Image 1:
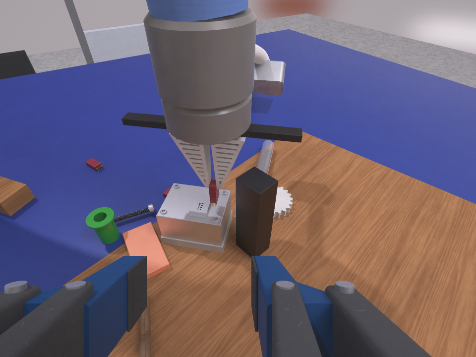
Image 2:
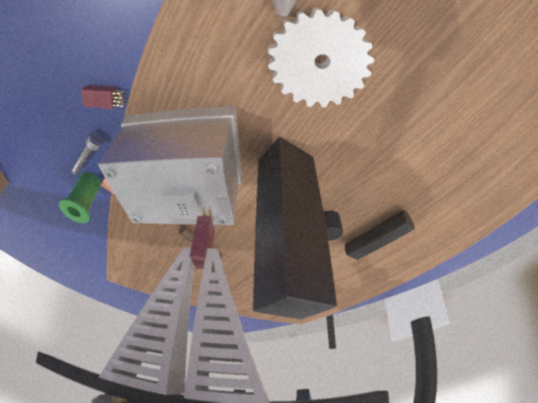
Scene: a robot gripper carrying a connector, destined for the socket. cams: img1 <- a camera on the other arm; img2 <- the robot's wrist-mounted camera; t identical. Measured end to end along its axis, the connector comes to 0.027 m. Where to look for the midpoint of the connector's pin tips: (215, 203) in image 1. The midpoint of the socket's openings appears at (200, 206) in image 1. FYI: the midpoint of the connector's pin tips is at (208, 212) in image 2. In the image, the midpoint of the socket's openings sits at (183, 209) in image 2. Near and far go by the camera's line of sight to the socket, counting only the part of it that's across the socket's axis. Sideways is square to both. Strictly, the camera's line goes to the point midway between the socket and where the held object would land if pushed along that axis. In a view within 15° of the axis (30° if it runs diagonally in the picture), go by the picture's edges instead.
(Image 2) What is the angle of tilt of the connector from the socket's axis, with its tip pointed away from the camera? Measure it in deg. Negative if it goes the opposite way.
0
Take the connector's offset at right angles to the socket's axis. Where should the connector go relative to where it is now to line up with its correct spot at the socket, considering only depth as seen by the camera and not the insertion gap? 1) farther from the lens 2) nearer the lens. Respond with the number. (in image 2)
1
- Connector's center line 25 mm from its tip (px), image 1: (213, 184)
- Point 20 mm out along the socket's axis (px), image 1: (198, 191)
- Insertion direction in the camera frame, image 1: [0.01, 0.75, 0.67]
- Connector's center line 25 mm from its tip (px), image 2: (200, 259)
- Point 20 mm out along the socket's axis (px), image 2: (174, 244)
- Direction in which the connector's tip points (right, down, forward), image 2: [0.00, -0.76, 0.65]
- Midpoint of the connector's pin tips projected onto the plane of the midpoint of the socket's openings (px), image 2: (209, 206)
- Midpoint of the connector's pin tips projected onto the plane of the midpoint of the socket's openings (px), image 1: (215, 206)
